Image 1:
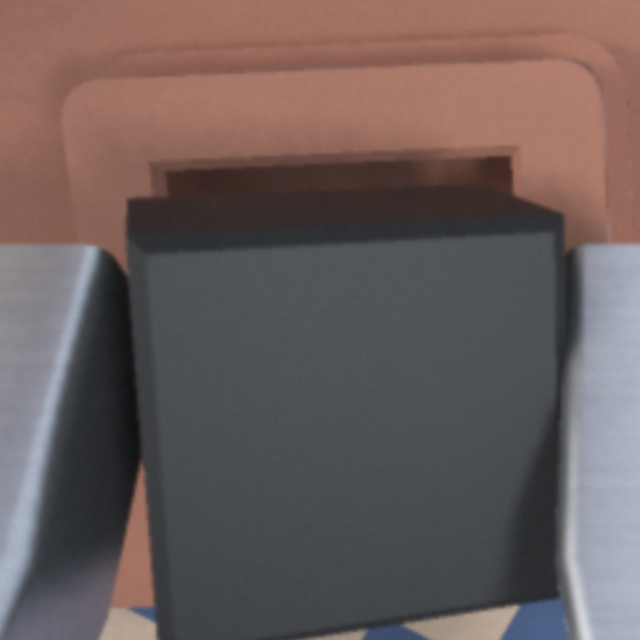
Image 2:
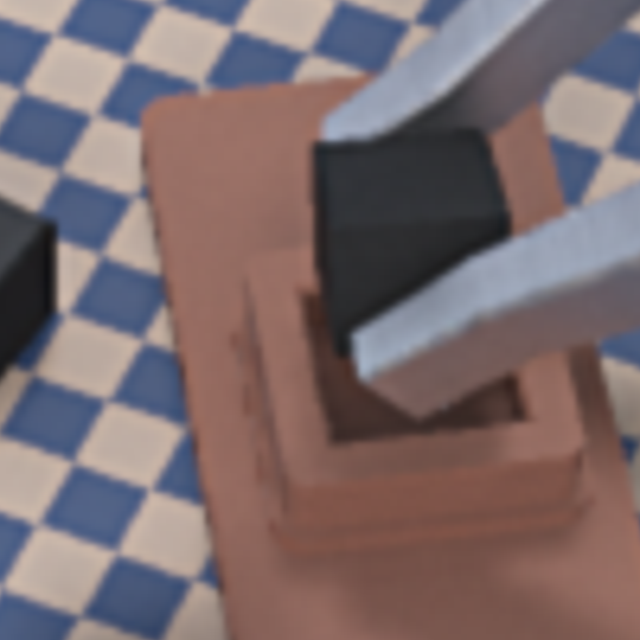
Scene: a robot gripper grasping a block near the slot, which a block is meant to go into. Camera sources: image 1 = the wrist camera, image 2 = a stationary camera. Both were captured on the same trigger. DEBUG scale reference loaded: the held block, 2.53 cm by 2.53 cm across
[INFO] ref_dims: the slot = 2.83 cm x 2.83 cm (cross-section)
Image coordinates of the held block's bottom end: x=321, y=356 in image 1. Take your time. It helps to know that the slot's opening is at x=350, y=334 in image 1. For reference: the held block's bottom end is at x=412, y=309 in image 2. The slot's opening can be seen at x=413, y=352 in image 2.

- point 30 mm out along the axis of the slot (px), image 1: x=240, y=451
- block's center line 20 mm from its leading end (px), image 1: x=364, y=429
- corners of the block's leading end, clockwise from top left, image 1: x=143, y=209, x=468, y=195, x=476, y=485, x=167, y=524
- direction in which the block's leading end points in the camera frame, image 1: [-0.36, -0.18, 0.92]
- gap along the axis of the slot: 9.7 mm
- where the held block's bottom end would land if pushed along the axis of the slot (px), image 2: x=409, y=353
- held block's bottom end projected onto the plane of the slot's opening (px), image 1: x=349, y=327

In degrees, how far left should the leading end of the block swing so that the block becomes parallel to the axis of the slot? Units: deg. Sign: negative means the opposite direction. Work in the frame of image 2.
4.3

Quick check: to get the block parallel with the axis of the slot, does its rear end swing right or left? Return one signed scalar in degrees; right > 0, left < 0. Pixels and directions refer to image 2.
4.3

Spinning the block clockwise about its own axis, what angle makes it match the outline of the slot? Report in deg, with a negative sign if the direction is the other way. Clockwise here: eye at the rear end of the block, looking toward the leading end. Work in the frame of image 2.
-2.5

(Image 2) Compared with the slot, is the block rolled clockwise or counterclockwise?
clockwise

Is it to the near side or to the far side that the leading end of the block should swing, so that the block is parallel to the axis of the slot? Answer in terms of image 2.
far side

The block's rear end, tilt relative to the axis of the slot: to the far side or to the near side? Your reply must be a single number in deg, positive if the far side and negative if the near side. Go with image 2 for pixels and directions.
20.7
